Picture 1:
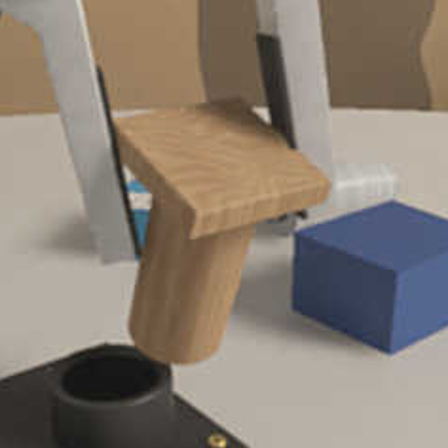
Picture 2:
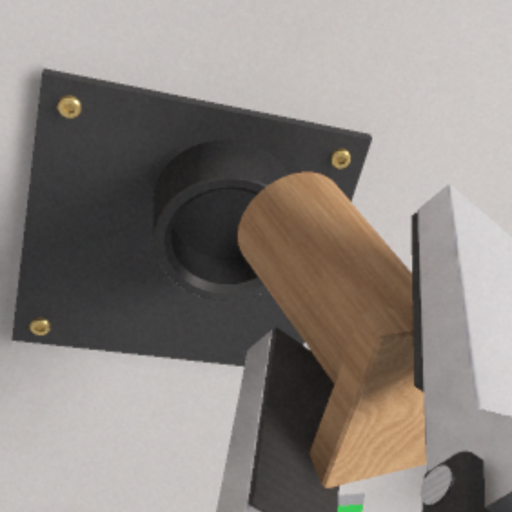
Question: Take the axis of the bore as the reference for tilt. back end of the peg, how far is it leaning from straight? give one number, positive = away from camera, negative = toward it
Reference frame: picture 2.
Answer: +8°
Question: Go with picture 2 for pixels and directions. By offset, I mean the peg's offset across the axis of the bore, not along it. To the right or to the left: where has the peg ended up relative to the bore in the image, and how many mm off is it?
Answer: To the right, 11 mm
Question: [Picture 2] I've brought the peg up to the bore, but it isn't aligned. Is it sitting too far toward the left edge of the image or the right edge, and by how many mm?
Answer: The right edge, 11 mm
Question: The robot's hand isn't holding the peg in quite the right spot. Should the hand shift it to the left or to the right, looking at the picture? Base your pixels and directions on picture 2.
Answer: It should shift it to the left.
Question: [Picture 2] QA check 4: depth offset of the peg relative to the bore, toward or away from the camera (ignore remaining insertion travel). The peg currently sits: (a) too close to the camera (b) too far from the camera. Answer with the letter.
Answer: a
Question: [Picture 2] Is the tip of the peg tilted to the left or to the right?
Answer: The tip is tilted to the left.
